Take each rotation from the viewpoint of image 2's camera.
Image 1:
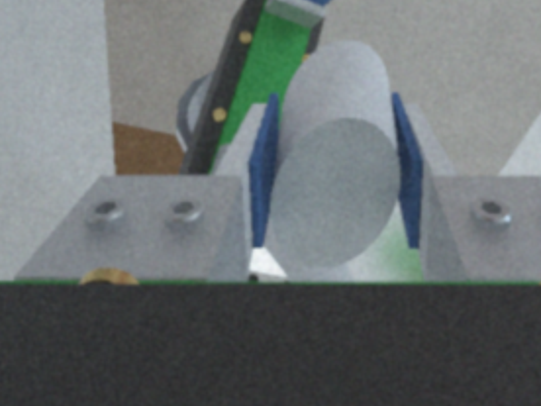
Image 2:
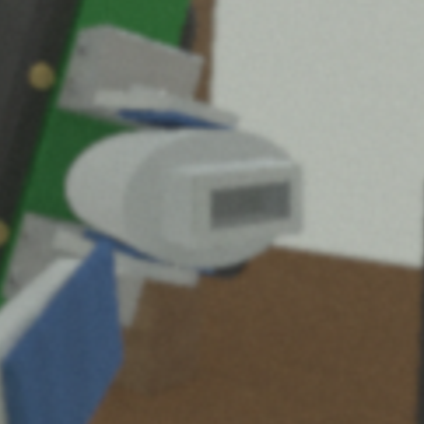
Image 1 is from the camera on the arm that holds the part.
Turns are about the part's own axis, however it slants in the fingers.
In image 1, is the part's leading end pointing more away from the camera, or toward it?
Away
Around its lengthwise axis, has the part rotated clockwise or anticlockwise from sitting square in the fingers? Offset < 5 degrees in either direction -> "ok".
Anticlockwise
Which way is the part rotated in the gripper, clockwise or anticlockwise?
Anticlockwise
